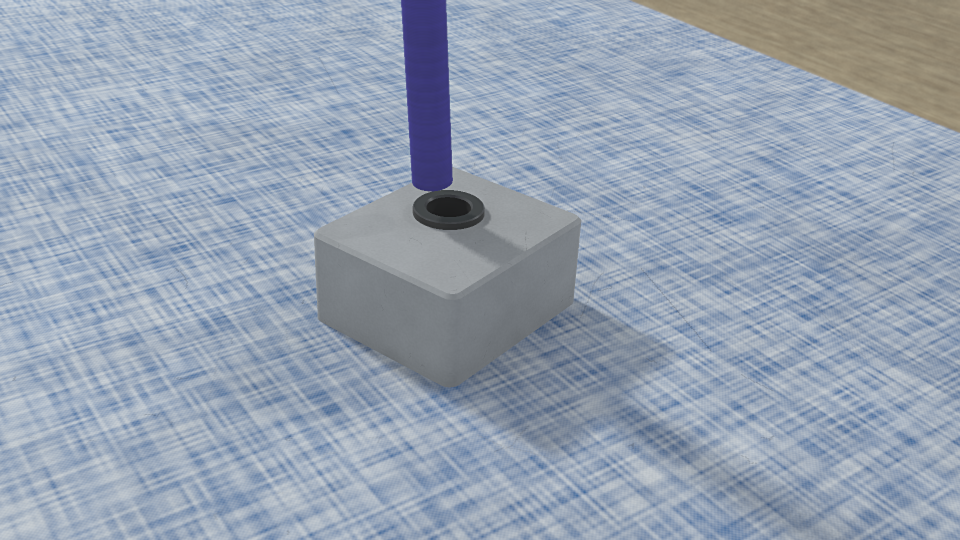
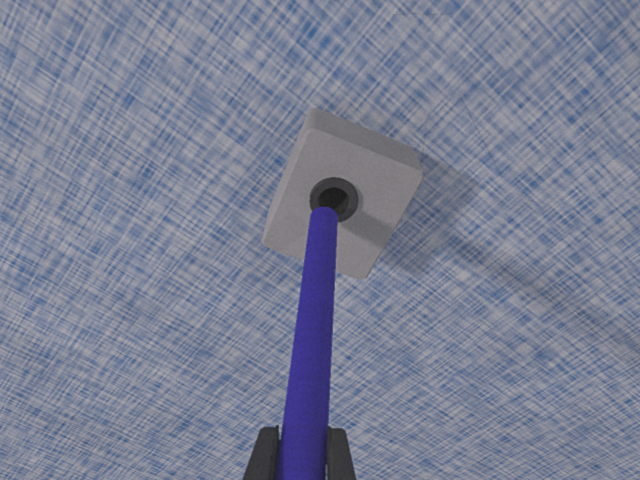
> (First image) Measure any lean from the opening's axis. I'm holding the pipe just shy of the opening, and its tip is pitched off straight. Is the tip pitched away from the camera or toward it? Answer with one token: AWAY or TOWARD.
AWAY

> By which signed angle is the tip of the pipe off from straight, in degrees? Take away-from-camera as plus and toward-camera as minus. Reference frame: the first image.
+3°

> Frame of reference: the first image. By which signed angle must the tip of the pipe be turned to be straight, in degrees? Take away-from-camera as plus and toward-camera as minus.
-3°

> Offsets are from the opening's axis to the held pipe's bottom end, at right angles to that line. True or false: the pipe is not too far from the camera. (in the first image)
True

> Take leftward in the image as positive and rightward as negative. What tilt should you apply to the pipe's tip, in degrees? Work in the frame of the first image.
3°

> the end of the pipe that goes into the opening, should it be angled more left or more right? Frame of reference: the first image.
left

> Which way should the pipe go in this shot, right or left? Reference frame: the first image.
It should go right.
